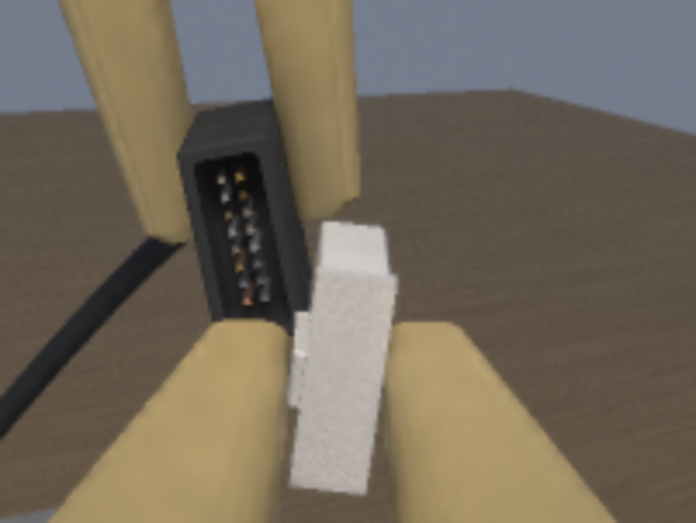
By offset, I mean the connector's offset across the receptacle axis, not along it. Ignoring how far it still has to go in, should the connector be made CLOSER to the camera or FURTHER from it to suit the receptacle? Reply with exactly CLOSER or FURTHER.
CLOSER
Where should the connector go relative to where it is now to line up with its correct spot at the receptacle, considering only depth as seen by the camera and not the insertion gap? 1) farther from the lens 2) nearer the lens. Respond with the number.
2
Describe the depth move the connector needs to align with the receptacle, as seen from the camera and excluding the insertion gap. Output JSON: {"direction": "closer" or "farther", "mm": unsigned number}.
{"direction": "closer", "mm": 3.1}
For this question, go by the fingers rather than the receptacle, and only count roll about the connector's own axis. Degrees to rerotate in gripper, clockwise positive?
-6.9°
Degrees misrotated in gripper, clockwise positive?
+6.9°
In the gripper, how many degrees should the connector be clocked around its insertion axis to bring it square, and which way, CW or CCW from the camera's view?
6.9° CCW
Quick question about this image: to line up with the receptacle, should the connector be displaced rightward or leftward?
It should be displaced leftward.
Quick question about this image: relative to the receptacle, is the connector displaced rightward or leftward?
It's displaced rightward.
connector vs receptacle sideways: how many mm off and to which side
11.1 mm, right
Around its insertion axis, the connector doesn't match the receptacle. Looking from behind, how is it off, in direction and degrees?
Clockwise by 17.7°
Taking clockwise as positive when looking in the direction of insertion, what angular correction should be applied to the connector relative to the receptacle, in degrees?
-17.7°
